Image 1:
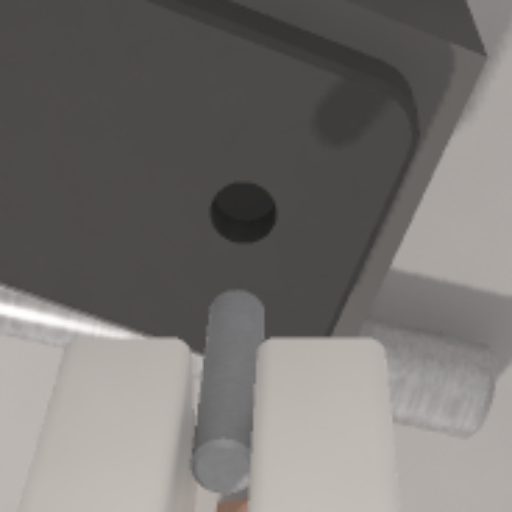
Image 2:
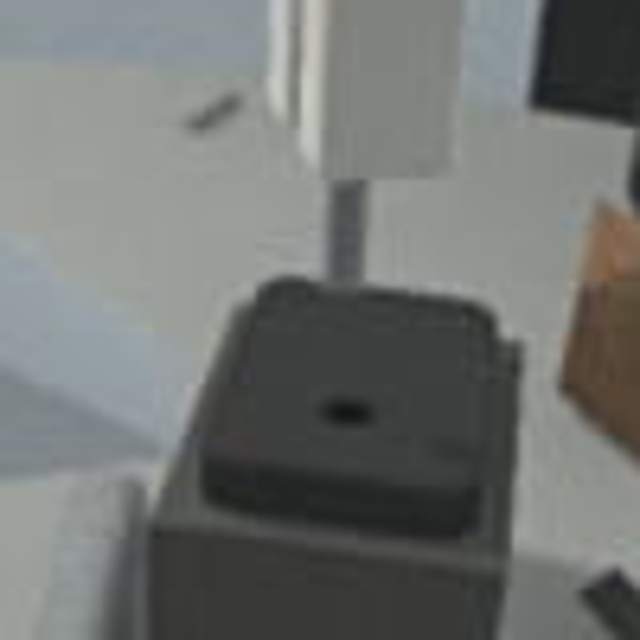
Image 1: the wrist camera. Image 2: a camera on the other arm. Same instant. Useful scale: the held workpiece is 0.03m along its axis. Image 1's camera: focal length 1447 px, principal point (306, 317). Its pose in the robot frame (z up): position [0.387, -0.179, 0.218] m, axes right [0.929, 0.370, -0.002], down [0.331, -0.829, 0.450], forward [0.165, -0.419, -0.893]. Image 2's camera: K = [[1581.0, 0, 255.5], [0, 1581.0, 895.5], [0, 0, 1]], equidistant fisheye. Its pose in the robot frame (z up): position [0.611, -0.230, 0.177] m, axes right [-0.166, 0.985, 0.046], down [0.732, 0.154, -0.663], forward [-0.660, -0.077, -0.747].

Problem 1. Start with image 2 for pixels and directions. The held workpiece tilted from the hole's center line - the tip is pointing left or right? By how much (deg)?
right, 2°
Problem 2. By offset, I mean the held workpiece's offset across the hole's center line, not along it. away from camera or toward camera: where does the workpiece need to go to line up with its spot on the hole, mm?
away from camera, 1.0 mm
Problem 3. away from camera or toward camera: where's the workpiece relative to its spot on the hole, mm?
toward camera, 1.0 mm
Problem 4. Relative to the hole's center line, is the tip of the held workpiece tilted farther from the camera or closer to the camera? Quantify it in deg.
farther, 1°
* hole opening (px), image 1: (243, 213)
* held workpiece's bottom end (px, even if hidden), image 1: (237, 312)
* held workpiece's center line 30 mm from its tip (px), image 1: (223, 467)
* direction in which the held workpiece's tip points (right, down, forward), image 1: [0.00, -0.48, 0.88]
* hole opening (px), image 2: (348, 412)
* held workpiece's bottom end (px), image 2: (342, 286)
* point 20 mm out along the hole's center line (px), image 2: (360, 294)
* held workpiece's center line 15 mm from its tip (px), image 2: (347, 191)
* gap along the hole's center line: 21.5 mm
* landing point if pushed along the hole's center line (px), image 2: (331, 414)
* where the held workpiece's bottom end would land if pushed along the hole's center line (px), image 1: (245, 233)
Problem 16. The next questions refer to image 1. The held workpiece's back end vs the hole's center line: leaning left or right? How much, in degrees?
0°
